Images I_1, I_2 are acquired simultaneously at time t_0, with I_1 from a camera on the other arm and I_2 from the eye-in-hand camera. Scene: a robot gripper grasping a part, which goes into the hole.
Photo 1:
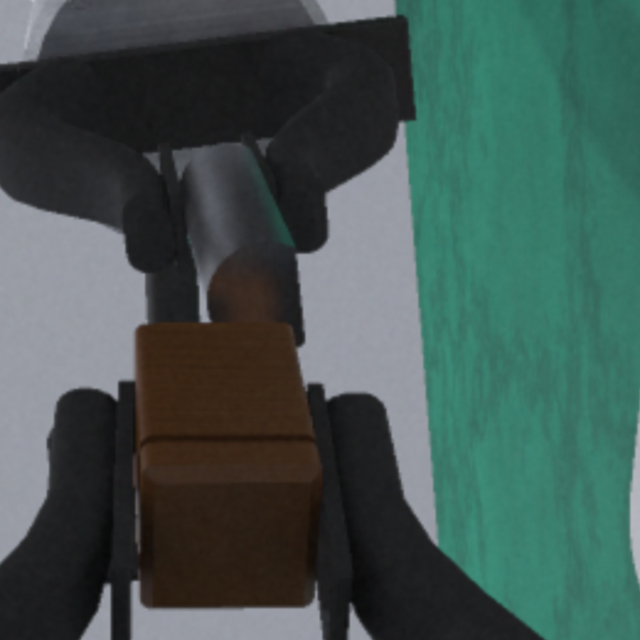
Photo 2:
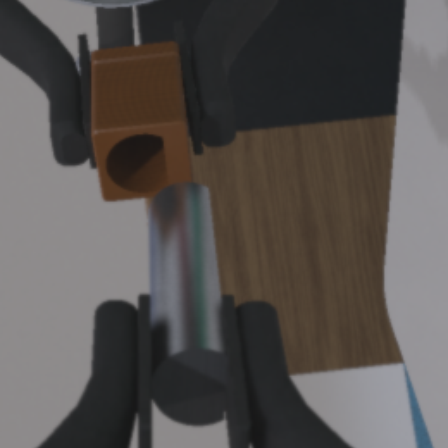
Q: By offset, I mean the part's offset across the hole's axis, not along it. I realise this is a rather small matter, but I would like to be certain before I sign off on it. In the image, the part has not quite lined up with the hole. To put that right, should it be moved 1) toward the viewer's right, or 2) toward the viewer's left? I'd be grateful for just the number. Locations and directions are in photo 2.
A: 2
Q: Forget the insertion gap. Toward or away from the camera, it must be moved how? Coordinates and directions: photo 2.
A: Toward the camera
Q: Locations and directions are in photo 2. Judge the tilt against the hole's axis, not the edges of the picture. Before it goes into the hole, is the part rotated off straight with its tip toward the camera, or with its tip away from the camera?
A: It's rotated with its tip away from the camera.
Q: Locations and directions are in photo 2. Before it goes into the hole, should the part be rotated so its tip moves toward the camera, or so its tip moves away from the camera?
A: It should be rotated so its tip moves toward the camera.
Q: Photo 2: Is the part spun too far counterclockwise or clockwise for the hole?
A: Clockwise
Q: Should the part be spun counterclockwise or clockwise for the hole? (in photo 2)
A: Counterclockwise
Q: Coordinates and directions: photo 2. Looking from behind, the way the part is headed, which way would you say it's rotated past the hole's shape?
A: Clockwise.
